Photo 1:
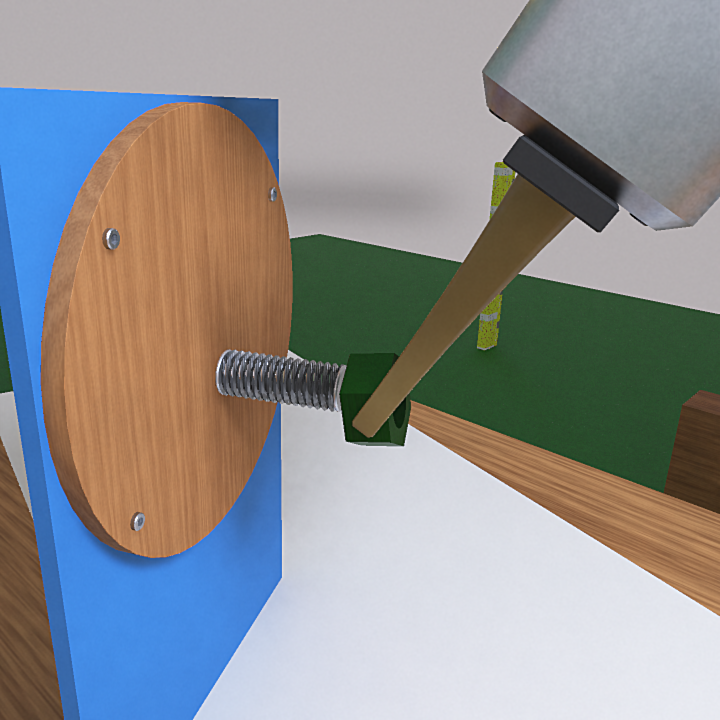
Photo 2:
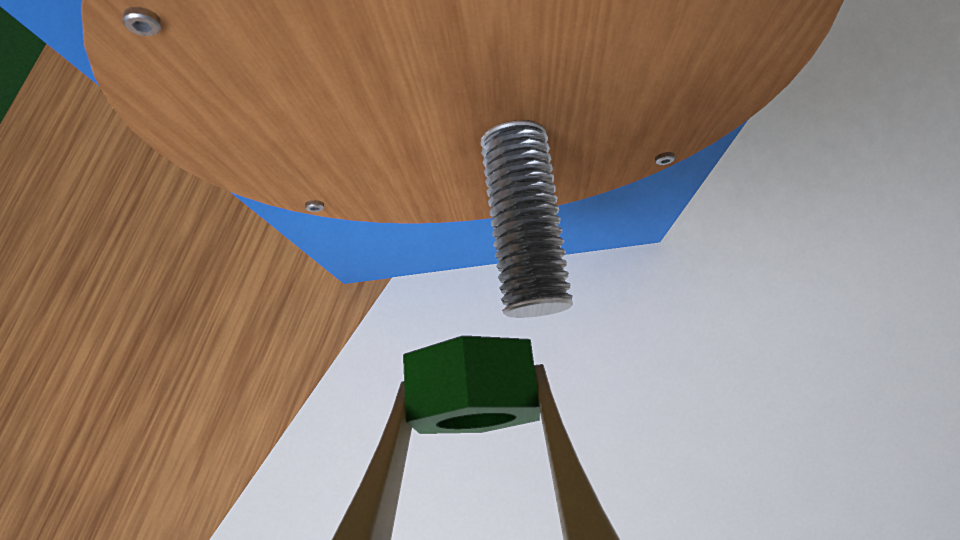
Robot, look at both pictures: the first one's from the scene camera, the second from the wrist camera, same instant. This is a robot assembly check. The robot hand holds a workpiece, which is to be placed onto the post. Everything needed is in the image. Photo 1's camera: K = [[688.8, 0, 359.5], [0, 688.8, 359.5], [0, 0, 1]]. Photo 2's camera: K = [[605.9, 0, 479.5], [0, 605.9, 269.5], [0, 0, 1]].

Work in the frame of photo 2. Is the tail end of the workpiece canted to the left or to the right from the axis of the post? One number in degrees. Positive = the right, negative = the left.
-1
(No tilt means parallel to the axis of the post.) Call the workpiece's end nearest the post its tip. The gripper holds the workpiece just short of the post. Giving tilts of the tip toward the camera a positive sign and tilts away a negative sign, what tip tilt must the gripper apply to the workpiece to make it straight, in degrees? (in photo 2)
+9°
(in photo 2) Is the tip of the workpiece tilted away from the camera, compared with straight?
Yes
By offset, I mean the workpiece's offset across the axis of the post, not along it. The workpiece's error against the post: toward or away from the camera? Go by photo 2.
Toward
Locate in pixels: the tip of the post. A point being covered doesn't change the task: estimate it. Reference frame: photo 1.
(343, 388)
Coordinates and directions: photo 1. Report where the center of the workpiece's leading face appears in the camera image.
(355, 400)
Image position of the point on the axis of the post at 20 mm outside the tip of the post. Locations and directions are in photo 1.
(404, 397)
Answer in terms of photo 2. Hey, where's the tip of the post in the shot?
(538, 310)
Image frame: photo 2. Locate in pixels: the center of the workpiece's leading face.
(470, 355)
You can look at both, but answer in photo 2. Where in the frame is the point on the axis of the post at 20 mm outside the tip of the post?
(551, 403)
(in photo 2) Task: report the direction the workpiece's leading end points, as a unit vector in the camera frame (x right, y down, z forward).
[-0.09, -0.91, 0.41]
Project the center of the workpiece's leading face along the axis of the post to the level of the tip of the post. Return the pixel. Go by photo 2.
(465, 316)
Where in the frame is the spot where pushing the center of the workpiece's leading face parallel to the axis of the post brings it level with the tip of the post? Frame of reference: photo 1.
(328, 396)
